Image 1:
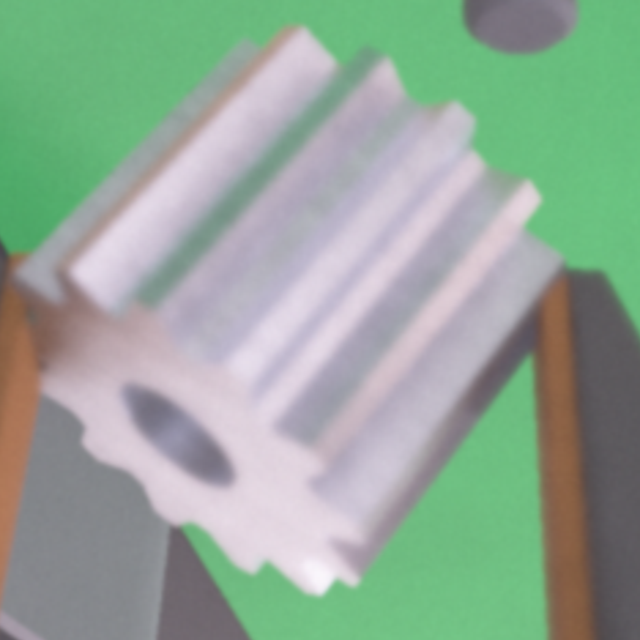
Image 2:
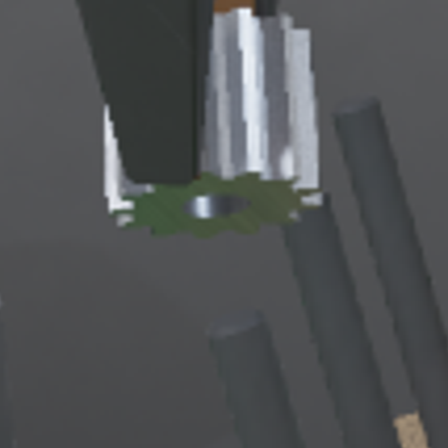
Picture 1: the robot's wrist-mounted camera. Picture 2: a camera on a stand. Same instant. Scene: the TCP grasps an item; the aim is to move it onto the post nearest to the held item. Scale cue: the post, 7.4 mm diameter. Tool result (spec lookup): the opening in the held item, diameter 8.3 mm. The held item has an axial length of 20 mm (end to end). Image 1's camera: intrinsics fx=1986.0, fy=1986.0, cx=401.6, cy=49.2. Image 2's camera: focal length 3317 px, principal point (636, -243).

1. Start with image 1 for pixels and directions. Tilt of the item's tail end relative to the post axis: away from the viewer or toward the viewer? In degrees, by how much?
toward, 5°
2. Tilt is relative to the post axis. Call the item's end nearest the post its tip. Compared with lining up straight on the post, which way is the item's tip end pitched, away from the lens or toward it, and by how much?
Away from the lens, 5°
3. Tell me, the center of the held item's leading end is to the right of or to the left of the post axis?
left
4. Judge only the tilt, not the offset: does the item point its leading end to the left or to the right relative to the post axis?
right
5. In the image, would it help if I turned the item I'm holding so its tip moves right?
No
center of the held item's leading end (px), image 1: (388, 189)
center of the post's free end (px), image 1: (520, 29)
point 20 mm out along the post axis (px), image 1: (528, 307)
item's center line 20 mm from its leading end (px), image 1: (182, 430)
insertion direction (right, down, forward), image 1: [0.01, -0.81, 0.58]
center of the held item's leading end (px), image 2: (216, 205)
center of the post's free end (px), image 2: (234, 317)
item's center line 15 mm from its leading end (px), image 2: (209, 87)
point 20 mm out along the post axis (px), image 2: (186, 158)
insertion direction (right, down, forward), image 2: [0.26, 0.96, 0.14]
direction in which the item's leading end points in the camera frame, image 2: [0.11, 0.90, -0.42]
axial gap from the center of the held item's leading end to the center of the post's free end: 11.6 mm
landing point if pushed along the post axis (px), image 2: (243, 296)
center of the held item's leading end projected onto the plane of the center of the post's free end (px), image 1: (391, 34)
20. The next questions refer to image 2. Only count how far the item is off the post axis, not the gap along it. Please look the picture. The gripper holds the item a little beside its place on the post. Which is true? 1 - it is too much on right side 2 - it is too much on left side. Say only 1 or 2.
1
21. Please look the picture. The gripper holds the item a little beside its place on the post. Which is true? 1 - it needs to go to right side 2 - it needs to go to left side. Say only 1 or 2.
2
